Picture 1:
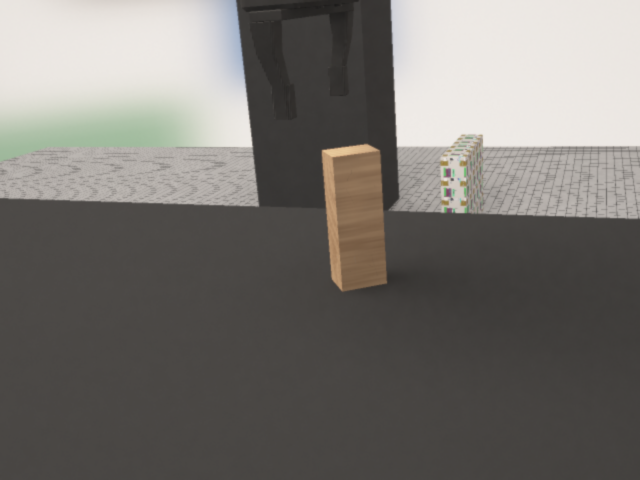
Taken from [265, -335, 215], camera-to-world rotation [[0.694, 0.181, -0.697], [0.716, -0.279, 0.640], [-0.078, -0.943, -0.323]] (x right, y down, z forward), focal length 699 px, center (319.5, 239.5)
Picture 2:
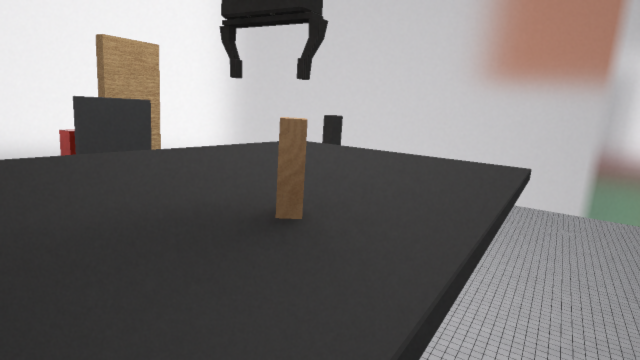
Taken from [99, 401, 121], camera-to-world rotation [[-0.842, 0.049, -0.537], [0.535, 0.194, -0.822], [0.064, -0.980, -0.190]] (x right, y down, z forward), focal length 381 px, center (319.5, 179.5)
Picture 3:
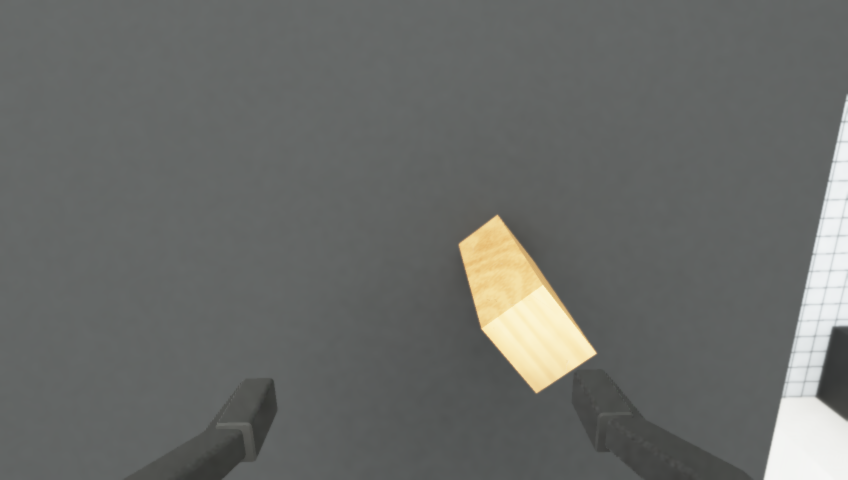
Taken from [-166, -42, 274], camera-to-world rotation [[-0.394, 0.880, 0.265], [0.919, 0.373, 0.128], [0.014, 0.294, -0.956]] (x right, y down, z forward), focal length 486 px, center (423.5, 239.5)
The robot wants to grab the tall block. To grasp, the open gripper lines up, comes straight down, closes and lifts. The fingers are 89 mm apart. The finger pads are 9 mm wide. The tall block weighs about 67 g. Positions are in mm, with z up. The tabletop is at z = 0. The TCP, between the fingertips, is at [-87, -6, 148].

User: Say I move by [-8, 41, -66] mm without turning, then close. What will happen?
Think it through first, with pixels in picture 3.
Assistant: Open fingertips: [413, 319] and [617, 314]
Their height above the table: 82 mm
Way in: clear.
The fingers overlap it by 25 mm from their tips.
Width at the pads: 43 mm
Once gripped, the pads press on it about 10° from head-on.
Weight: about 67 g
Center of mass: [513, 287], 3 mm horizontally from the middle of where it's gripped
The pads can hold that.
Answer: It's held firmly, and lifts cleanly.

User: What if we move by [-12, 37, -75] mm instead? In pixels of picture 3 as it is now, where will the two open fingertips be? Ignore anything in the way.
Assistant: [409, 302] and [606, 297]

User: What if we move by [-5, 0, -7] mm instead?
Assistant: [287, 368] and [572, 361]

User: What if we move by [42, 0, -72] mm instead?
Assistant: [291, 373] and [482, 368]

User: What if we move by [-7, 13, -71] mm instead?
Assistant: [355, 294] and [557, 289]

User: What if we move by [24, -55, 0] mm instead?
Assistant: [76, 397] and [374, 389]

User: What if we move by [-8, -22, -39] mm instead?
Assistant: [253, 294] and [496, 287]

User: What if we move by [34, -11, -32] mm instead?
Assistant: [242, 406] and [477, 399]
